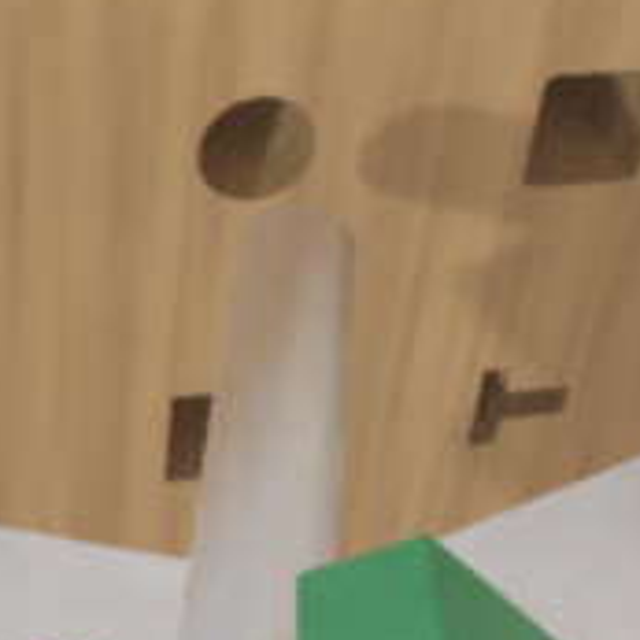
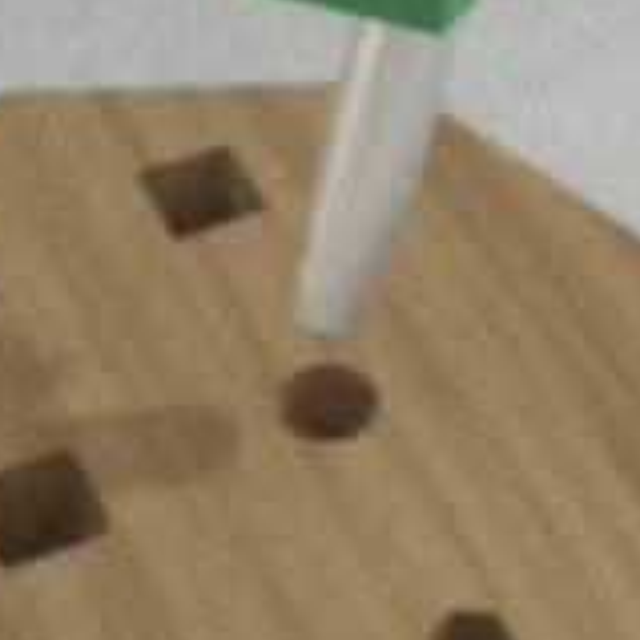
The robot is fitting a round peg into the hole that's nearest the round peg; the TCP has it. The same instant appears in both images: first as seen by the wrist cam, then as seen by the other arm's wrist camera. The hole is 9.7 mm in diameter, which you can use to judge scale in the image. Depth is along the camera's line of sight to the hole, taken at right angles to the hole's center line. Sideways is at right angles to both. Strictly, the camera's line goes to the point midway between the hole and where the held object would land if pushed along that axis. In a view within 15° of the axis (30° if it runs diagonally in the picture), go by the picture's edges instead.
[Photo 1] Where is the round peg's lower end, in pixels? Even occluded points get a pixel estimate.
[298, 238]
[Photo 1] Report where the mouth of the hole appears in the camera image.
[256, 149]
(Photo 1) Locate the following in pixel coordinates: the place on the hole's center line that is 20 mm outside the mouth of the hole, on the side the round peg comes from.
[329, 303]
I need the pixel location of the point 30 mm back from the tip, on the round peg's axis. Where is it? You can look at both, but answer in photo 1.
[260, 565]
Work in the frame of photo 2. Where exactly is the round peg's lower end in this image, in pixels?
[326, 317]
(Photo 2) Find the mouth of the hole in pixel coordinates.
[327, 402]
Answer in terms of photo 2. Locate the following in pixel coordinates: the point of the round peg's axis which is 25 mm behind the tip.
[393, 76]
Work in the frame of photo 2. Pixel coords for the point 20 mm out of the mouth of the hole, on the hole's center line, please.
[324, 258]
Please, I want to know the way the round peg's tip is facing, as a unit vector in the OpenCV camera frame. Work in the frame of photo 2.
[-0.27, 0.79, 0.55]
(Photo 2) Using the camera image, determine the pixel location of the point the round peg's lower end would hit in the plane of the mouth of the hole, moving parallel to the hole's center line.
[327, 402]
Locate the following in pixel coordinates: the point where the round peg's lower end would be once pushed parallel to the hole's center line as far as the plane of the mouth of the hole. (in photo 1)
[256, 149]
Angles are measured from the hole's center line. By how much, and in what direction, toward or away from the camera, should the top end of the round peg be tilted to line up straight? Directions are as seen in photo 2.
16° toward the camera
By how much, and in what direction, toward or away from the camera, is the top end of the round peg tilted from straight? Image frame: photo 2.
16° away from the camera
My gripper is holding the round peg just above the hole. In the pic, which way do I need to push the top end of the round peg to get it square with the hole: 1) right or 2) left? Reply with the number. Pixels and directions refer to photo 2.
2
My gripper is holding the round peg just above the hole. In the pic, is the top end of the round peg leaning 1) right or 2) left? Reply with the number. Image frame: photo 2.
1
